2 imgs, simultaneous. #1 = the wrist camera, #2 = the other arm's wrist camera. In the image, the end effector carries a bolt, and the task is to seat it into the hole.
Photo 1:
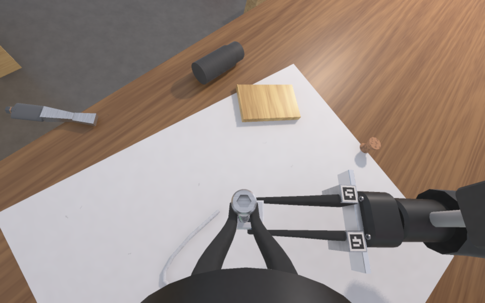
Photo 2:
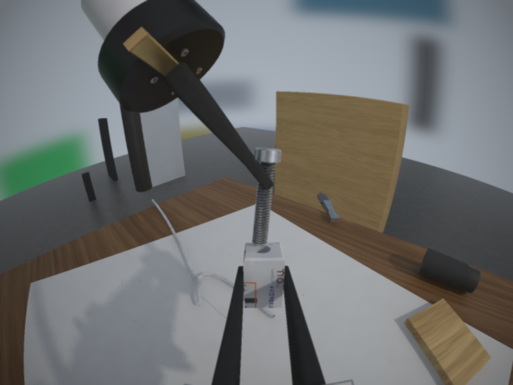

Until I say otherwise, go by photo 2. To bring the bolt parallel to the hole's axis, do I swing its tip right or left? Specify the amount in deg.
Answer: right, 5 deg
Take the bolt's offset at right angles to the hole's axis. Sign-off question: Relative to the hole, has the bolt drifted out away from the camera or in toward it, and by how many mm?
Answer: Out away from the camera, 4.9 mm
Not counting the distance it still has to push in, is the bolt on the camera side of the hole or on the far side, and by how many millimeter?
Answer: On the far side, 4.9 mm.
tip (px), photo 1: (243, 217)
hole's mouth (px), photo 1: (249, 215)
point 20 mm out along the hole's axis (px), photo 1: (250, 213)
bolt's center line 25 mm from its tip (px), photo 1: (243, 211)
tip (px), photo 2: (259, 242)
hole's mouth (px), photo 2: (261, 249)
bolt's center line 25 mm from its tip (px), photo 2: (263, 204)
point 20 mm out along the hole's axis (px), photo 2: (262, 218)
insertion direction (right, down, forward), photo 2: [0.00, 0.98, 0.21]
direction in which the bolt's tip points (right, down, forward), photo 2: [-0.09, 0.97, 0.21]
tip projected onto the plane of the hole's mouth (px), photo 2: (259, 245)
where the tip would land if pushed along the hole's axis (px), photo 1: (243, 217)
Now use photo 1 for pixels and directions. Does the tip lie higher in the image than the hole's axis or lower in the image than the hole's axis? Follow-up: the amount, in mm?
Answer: lower, 1.4 mm
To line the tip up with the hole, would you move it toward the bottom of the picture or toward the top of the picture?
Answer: up
